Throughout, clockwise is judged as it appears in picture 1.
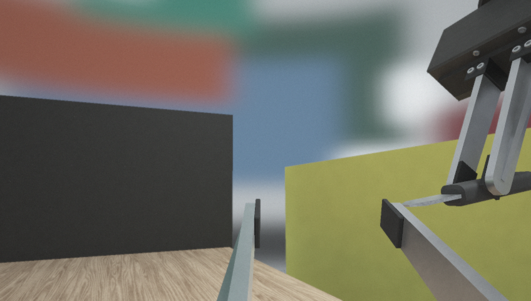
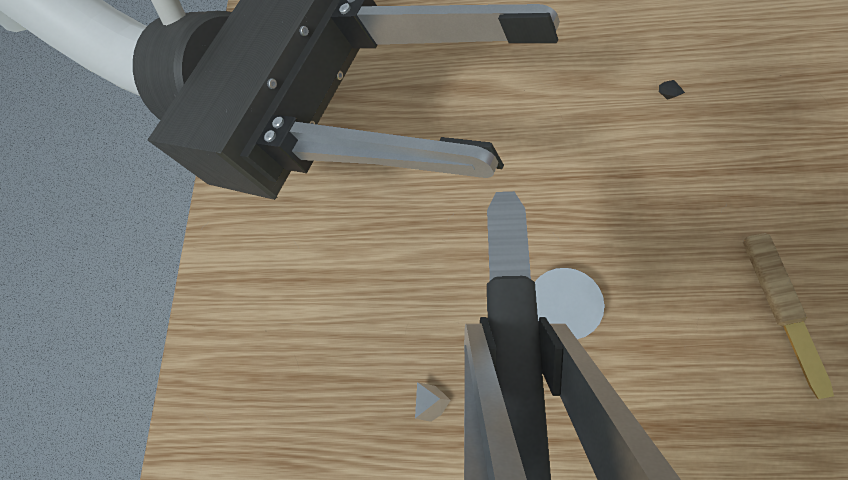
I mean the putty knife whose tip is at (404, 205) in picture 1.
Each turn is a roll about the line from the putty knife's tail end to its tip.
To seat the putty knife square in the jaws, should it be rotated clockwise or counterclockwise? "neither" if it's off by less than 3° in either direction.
counterclockwise
